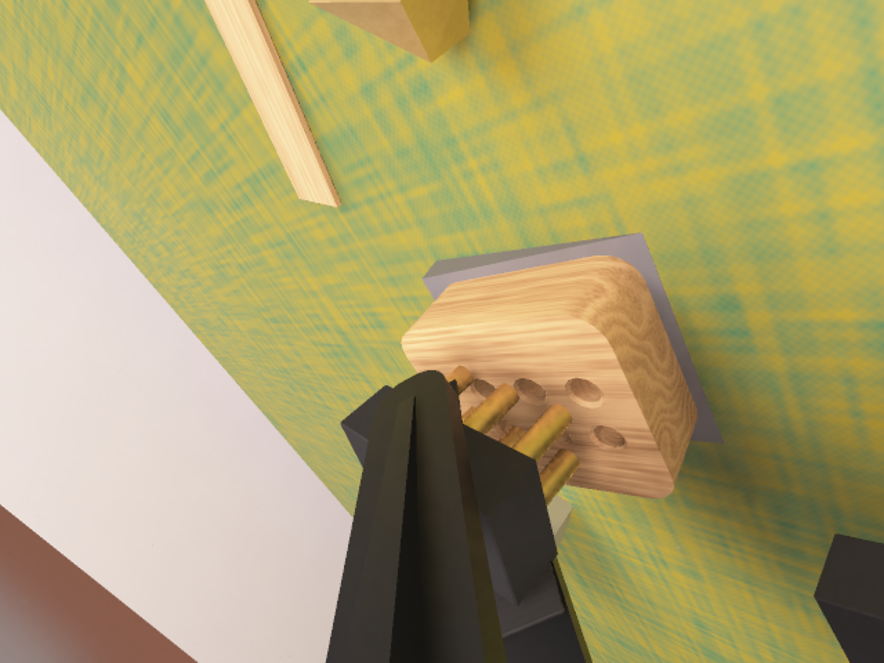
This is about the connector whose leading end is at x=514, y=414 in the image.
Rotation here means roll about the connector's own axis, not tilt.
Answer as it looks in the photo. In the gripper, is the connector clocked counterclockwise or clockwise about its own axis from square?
Clockwise

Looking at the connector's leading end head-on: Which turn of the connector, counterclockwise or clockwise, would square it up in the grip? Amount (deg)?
Clockwise, 16 degrees

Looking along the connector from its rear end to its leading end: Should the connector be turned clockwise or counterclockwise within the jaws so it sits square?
Counterclockwise

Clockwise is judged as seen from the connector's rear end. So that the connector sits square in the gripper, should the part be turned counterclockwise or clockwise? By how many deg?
Counterclockwise, 16 degrees

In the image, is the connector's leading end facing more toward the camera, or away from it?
Away
